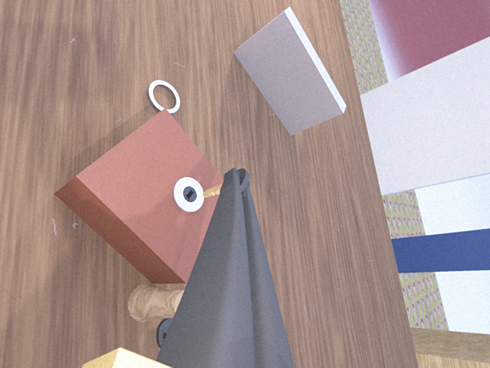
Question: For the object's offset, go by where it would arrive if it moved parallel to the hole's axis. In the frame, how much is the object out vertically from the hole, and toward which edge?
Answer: 4.3 mm, toward the bottom edge

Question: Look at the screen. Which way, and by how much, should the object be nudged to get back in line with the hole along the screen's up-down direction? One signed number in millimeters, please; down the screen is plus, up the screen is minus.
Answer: -4.3 mm

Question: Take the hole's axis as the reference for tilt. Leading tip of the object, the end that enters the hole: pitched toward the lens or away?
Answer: Toward the lens

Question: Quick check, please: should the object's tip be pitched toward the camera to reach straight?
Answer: No

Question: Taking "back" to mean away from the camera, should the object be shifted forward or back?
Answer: forward
